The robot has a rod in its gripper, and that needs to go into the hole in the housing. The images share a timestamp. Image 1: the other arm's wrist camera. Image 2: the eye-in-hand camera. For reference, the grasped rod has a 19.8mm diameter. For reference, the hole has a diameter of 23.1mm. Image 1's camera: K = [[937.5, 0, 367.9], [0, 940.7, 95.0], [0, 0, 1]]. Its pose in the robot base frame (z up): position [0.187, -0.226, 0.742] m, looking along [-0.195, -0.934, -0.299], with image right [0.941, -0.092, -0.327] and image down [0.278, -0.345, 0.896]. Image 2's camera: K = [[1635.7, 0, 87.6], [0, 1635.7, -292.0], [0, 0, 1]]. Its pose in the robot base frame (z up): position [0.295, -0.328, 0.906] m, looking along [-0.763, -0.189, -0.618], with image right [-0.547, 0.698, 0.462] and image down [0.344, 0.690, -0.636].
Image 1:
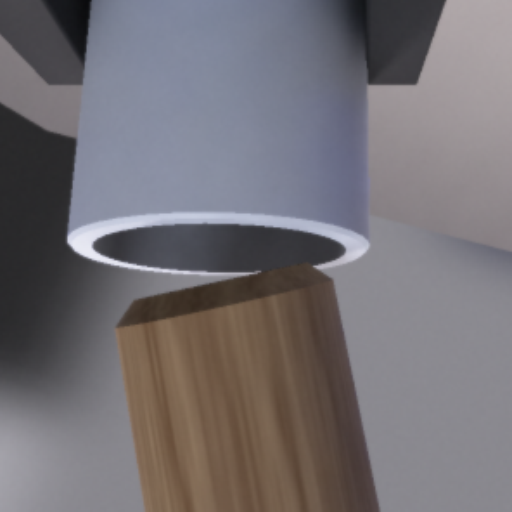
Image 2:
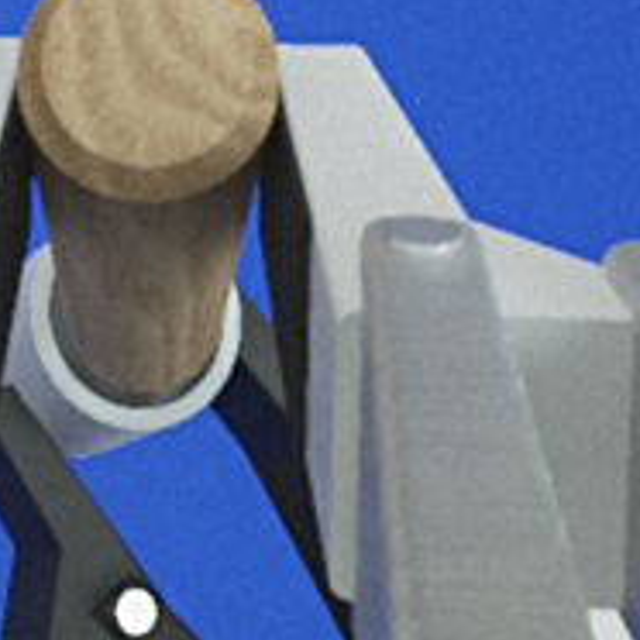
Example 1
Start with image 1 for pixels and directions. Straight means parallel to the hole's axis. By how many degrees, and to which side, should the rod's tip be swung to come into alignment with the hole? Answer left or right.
13 degrees, right

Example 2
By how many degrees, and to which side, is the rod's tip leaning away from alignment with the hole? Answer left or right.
13 degrees, left

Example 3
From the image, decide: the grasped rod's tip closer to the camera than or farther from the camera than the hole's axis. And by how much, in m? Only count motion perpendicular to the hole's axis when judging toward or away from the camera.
0.0003 m closer

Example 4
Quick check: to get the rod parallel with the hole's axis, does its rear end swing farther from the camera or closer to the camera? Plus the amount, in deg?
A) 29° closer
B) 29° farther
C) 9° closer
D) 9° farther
C

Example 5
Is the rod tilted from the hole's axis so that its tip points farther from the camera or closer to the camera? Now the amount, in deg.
9° closer

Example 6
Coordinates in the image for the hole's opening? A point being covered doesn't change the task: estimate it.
(221,251)

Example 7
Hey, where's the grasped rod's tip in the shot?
(222,280)

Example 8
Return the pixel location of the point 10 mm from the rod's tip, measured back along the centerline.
(242,392)

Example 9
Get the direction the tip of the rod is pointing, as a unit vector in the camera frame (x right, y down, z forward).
[-0.21, -0.97, 0.16]

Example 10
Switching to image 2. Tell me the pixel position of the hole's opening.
(137,311)

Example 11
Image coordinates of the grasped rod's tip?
(143,310)

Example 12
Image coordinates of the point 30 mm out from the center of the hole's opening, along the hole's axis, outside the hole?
(212,263)

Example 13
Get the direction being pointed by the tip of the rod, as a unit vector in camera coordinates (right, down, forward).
[0.03, 0.51, 0.86]

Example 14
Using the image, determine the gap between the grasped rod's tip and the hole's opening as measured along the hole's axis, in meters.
0.0028

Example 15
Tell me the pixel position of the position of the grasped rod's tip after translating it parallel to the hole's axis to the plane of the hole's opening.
(137,313)

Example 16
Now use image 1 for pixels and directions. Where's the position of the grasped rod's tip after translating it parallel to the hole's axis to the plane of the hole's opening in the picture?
(223,250)

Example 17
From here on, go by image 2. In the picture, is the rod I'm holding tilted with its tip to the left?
No
